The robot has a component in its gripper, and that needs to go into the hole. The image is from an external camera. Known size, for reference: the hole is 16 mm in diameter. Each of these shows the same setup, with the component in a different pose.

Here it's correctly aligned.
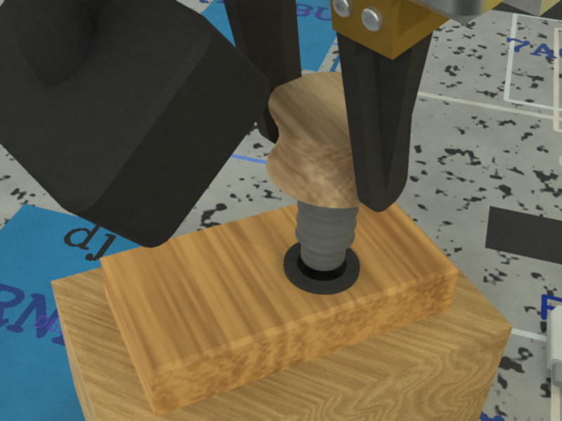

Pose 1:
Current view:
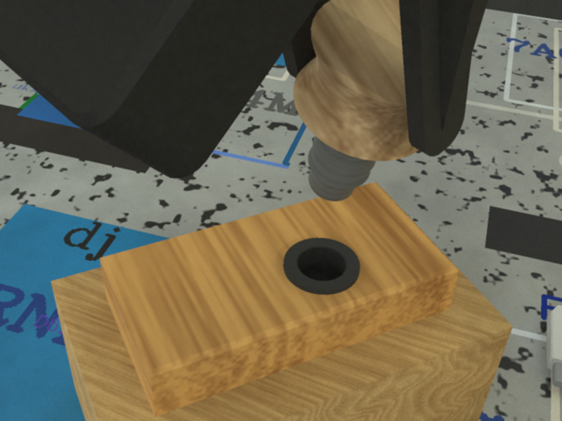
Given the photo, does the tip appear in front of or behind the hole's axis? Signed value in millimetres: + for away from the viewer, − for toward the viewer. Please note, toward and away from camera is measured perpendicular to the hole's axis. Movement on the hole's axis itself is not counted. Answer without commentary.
3.6

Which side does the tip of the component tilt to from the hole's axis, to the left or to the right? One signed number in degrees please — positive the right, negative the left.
-11
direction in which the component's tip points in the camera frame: [-0.19, 0.56, 0.81]
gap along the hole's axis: 30.8 mm

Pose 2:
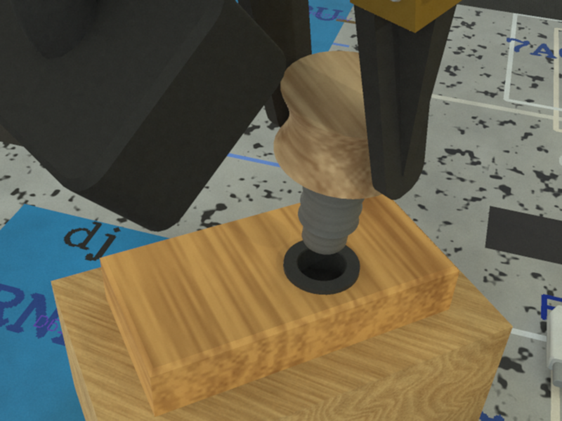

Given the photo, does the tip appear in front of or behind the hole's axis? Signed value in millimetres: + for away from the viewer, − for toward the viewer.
-0.6

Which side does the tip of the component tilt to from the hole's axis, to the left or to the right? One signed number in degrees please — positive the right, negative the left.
-4
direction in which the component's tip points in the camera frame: [-0.10, 0.71, 0.70]
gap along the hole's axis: 11.5 mm

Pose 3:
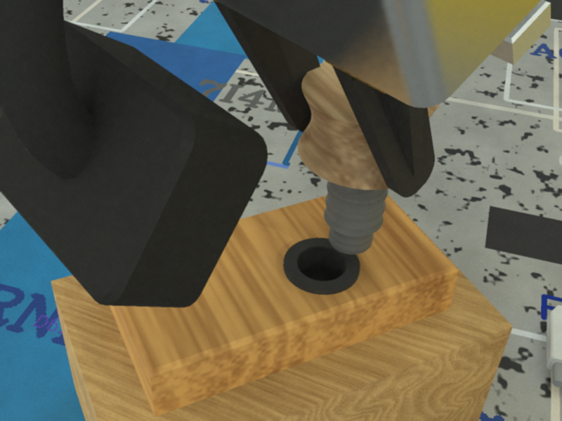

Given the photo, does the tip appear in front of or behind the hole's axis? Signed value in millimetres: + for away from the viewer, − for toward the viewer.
6.6

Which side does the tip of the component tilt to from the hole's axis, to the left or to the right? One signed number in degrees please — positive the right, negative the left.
0
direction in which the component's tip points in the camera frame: [-0.04, 0.77, 0.63]
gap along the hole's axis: 5.8 mm

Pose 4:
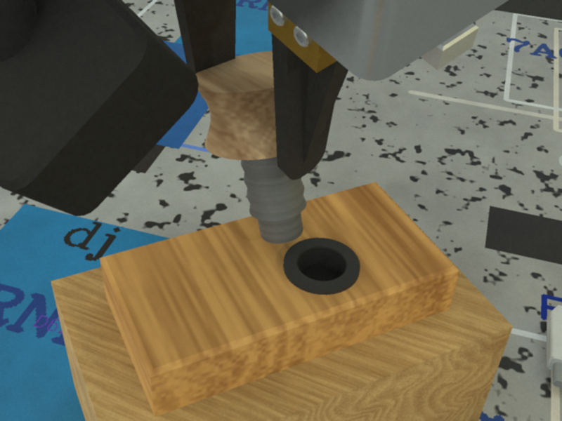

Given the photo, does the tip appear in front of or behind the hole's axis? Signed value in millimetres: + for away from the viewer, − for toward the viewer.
9.3

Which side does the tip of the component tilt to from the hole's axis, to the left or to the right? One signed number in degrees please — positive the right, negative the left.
11
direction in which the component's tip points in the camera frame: [0.14, 0.88, 0.46]
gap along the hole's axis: 3.7 mm
